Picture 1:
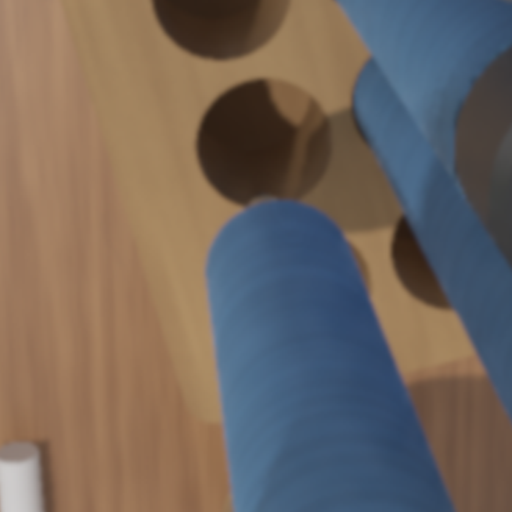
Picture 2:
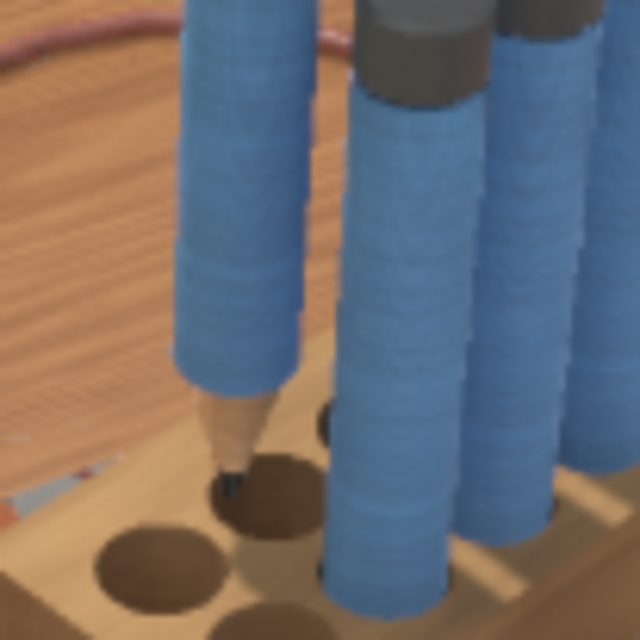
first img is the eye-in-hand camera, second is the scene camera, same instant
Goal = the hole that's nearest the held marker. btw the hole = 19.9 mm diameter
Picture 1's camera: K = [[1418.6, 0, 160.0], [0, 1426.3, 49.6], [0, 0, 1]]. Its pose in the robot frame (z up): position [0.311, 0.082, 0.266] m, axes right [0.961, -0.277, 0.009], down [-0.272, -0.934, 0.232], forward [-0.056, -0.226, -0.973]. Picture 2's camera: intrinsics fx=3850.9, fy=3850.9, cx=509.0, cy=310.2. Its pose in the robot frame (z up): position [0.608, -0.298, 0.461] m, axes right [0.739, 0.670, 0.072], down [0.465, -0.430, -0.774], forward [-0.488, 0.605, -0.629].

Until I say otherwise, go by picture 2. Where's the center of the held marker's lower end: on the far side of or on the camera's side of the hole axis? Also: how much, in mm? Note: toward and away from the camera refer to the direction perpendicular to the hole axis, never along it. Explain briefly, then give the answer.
Picture 2: leading end at (230, 493), hole at (273, 496)
Picture 1: leading end at (261, 199), hole at (264, 144)
Let g be the gap along the axis, d the offset away from picture 2's camera, and s the offset to the right in picture 2
s ≈ -6.5 mm
In picture 2 it looks 0.2 mm out along the axis: 0.74 g + 0.67 d = 0.2
In picture 1 it looks 7.4 mm out along the axis: 0.31 g - 0.68 d - 0.66 s = 7.4
Solving: g = 3.1 mm, d = -3.2 mm
Answer: 3.2 mm to the camera's side
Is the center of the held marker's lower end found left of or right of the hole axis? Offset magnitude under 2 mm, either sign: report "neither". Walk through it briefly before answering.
Leading end at (230, 493), hole at (273, 496)
Gap along the axis ≈ 3.1 mm
Pushed straight in, it lands at (229, 508)
Its miss has a component of 43.1 px left
Scale that way ≈ 6.64 px/mm
Offset = 43.1 / 6.64 = 6.5 mm
Answer: Left
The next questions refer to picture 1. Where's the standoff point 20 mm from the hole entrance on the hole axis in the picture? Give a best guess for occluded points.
(276, 190)
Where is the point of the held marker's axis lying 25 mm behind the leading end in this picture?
(277, 264)
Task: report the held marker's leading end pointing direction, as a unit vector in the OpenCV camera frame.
[-0.02, -0.23, 0.97]
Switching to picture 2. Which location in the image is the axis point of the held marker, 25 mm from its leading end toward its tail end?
(235, 366)
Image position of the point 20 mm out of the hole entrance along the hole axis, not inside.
(277, 396)
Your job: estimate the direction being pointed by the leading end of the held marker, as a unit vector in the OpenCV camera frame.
[-0.08, 0.77, 0.63]
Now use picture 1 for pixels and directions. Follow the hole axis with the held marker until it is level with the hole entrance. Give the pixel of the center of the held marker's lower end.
(259, 192)
